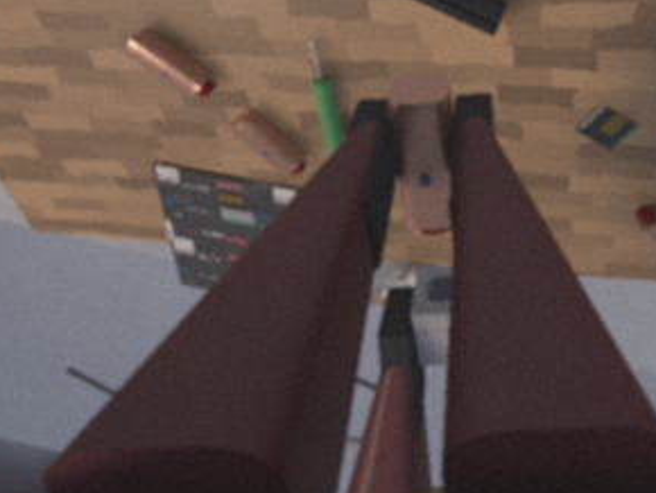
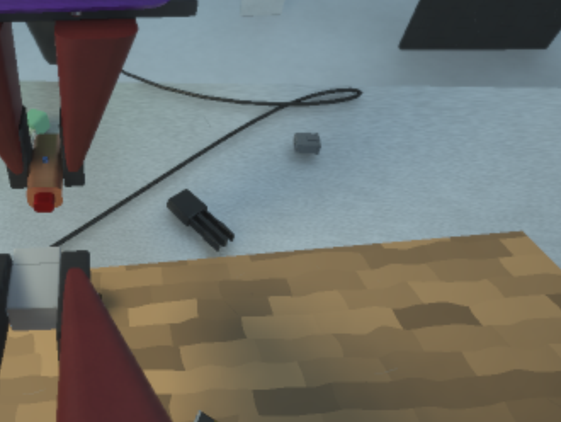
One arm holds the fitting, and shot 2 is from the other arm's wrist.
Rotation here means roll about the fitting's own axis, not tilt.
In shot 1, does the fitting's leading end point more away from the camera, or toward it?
away
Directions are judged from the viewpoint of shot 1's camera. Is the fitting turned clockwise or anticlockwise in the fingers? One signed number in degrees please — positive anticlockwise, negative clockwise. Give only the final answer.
0
